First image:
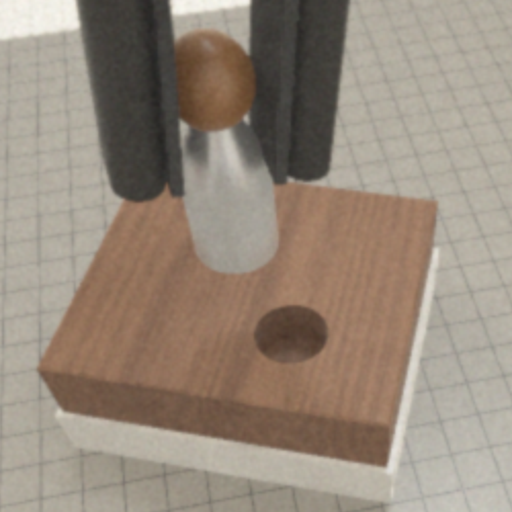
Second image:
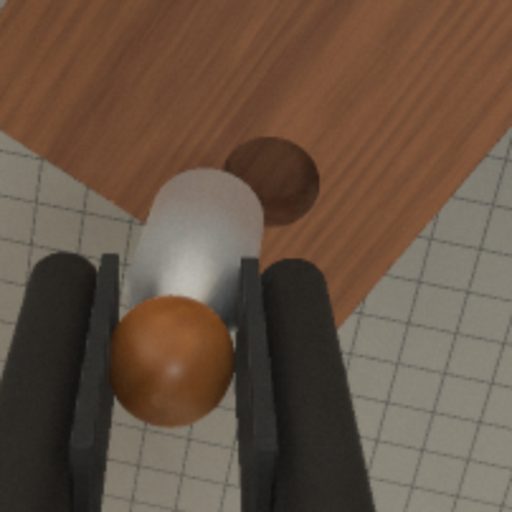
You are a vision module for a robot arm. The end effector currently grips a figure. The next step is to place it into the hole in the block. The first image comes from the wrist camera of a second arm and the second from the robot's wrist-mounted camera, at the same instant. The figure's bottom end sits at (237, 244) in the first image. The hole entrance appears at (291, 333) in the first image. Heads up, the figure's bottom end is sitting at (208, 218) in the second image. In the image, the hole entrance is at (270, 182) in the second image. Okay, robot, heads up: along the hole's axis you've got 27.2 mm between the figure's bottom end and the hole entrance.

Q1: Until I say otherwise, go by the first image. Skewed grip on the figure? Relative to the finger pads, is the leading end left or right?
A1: Right
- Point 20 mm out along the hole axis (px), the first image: (283, 276)
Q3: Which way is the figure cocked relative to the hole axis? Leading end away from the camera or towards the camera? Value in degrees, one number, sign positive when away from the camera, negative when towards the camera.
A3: +1
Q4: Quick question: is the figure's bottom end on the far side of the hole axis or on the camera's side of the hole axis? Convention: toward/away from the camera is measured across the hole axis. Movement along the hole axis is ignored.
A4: Far side
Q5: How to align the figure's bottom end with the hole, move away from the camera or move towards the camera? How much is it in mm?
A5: 4 mm towards
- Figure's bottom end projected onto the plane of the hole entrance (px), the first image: (253, 325)
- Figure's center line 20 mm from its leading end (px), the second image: (190, 284)
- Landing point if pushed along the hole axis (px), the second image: (228, 150)
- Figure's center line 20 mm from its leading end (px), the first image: (224, 168)
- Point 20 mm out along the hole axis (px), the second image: (260, 233)
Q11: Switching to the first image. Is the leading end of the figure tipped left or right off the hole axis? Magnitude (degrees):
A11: 1° left
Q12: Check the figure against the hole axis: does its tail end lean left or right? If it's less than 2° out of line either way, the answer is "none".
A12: none
